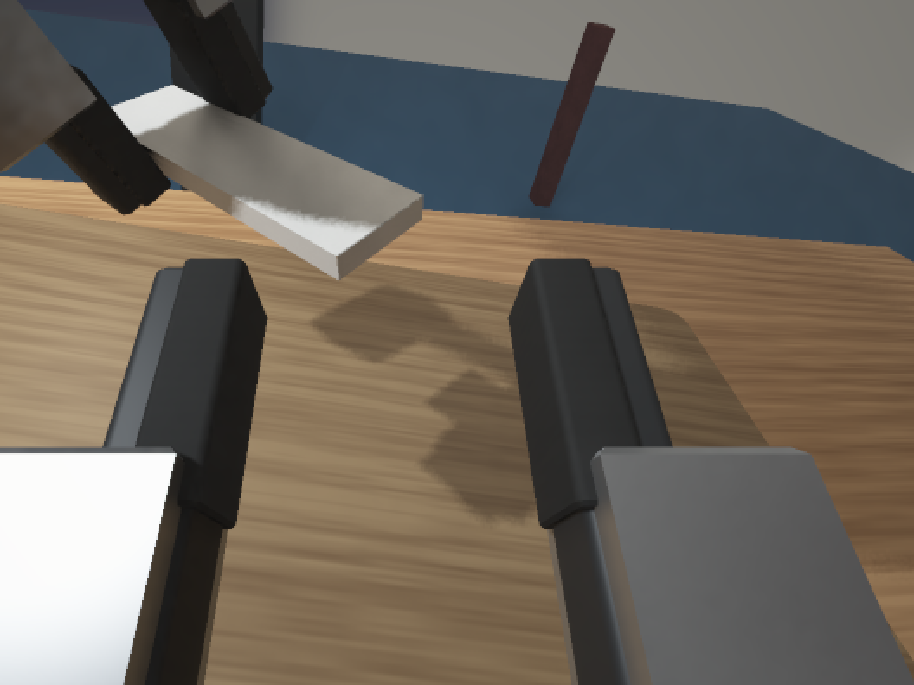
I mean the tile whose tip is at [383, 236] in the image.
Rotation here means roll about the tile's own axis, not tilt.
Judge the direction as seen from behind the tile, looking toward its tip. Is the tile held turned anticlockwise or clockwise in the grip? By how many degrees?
17° anticlockwise
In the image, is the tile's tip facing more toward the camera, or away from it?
Toward
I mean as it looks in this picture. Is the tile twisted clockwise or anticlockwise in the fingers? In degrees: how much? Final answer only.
17° clockwise
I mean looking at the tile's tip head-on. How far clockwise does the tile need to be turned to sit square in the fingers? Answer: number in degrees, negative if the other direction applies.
-17
